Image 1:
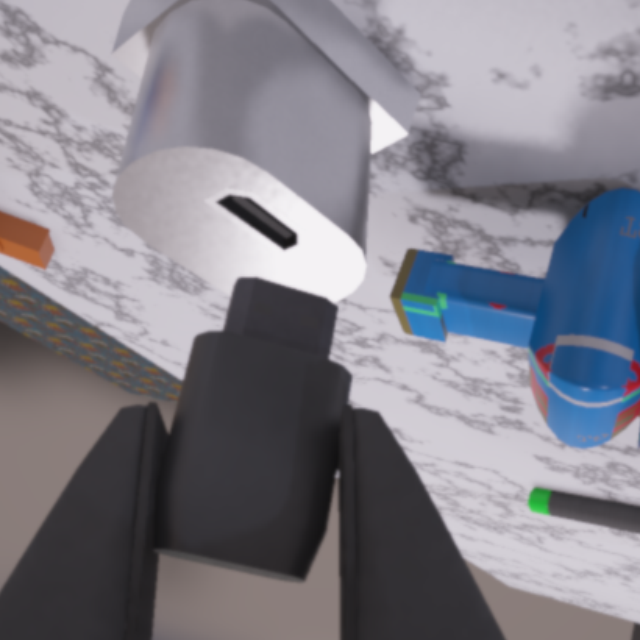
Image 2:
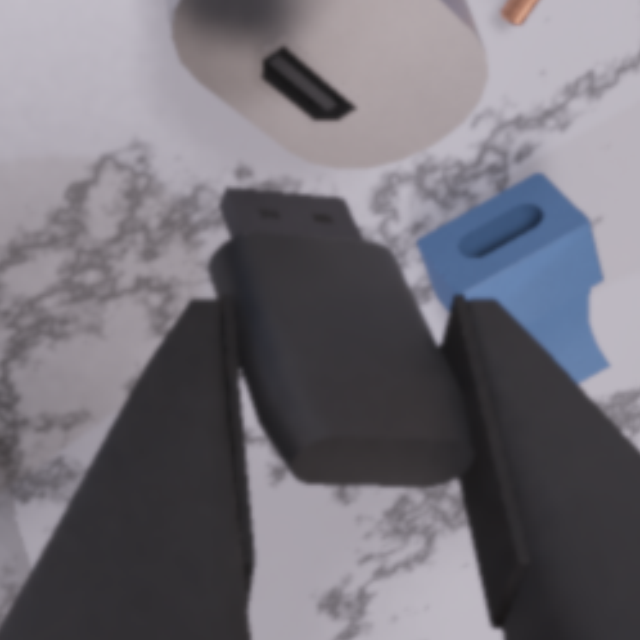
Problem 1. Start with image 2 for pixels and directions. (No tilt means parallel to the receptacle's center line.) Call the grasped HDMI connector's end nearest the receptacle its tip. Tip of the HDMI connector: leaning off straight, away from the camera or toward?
Away

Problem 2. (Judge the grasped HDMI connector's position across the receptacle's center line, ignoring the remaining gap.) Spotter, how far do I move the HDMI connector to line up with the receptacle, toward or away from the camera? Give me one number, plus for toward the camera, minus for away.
+2.3 mm

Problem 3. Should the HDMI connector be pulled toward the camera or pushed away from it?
pulled

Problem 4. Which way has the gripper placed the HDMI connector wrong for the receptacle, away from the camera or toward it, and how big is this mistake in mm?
Away from the camera, 2.3 mm.

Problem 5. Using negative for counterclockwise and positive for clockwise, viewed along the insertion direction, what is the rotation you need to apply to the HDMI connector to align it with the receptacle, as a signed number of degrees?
+31°

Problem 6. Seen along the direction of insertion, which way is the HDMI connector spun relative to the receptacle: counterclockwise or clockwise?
It's spun counterclockwise.

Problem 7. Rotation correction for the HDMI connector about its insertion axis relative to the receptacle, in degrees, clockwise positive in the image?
+31

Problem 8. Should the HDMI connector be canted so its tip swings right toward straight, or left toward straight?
Right

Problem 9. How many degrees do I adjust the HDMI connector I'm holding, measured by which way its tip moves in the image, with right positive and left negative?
8°

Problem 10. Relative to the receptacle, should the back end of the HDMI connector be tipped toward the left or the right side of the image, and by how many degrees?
Toward the left side, 8 degrees

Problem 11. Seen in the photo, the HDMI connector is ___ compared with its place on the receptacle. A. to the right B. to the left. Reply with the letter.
B

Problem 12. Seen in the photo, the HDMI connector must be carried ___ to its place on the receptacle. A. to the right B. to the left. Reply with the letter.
A
